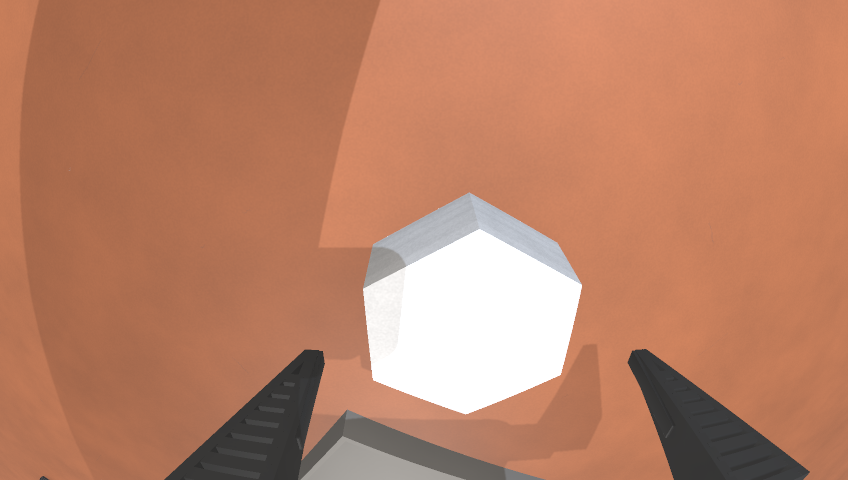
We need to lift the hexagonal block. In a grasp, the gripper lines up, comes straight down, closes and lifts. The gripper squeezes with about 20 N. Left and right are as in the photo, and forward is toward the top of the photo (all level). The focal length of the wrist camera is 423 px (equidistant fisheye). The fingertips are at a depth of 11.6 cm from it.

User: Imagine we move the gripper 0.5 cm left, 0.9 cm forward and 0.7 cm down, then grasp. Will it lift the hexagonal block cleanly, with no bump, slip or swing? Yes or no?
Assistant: Yes
